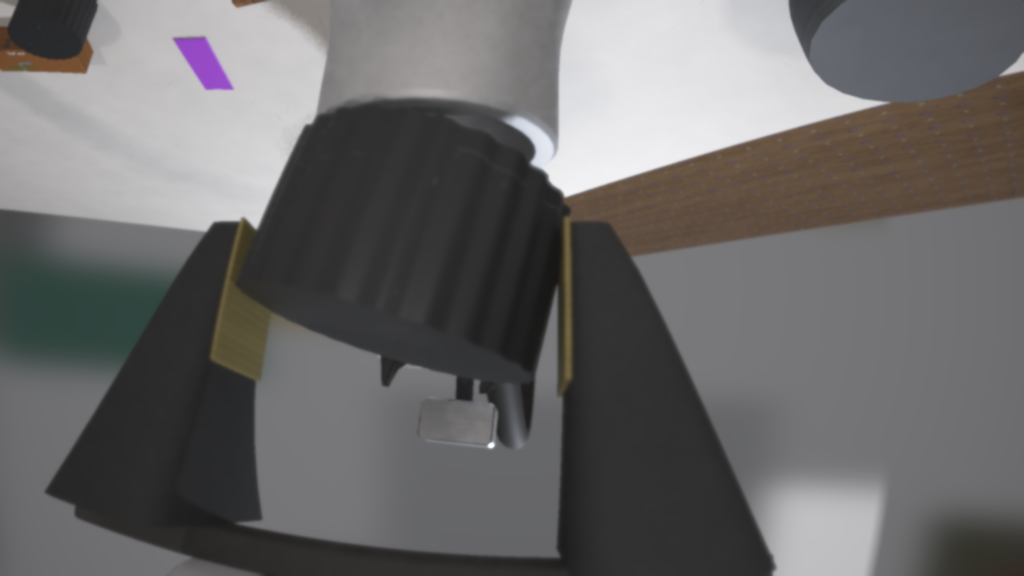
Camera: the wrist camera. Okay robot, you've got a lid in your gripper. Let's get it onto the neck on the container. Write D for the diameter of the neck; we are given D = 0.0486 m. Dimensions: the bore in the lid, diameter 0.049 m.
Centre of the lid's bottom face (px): [430, 193]
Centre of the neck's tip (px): [435, 150]
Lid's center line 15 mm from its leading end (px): [406, 265]
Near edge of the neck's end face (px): [439, 98]
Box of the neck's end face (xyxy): [318, 97, 552, 185]
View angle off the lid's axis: 66°
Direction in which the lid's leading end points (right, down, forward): [0.25, -0.92, 0.29]
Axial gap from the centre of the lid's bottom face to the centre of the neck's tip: 9.4 mm
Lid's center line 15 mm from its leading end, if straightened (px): [425, 271]
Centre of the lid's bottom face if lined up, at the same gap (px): [431, 195]
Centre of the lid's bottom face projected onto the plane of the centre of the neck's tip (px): [434, 147]
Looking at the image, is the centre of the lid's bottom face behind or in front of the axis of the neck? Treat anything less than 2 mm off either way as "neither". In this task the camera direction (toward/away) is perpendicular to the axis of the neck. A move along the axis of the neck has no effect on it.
neither
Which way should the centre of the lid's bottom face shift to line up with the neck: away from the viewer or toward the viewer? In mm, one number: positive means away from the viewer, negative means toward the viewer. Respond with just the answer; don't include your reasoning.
1.4
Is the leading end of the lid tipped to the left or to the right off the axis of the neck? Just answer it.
Right
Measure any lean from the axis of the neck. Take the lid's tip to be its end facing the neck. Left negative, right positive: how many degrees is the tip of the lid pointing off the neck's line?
14°
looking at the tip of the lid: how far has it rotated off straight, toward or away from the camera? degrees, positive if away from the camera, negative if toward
+9°
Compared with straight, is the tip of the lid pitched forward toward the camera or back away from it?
The tip is pitched back away from the camera.
